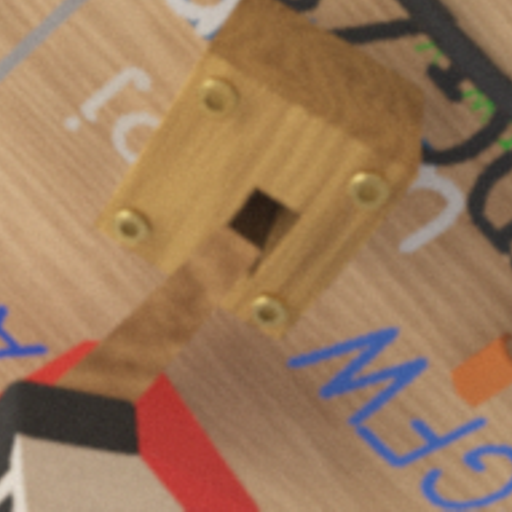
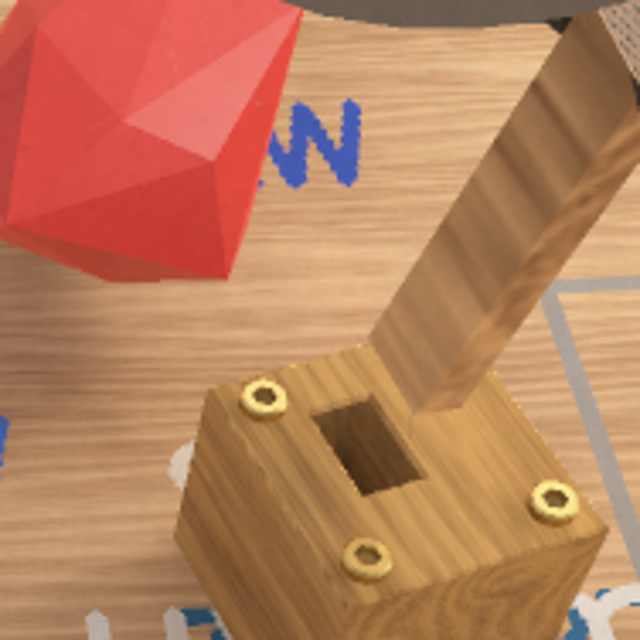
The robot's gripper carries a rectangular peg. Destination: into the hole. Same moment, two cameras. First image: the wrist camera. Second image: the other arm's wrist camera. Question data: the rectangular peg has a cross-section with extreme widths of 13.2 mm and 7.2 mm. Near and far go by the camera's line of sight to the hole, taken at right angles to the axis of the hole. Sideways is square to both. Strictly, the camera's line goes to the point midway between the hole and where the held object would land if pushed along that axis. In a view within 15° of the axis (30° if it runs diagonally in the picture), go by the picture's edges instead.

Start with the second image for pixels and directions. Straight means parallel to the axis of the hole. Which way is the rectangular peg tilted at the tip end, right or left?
Left
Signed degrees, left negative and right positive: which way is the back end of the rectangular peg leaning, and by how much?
+11.5°
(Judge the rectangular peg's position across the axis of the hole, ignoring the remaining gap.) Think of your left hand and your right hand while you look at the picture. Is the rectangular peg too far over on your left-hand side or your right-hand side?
It's too far over on the right-hand side.
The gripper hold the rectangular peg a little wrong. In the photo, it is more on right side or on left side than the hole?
Right side
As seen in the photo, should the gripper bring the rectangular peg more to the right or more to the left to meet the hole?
It should bring it more to the left.
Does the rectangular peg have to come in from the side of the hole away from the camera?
Yes
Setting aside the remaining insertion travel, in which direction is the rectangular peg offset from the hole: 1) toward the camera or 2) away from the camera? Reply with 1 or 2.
2
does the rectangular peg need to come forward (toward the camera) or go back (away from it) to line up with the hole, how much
forward, 1.9 mm
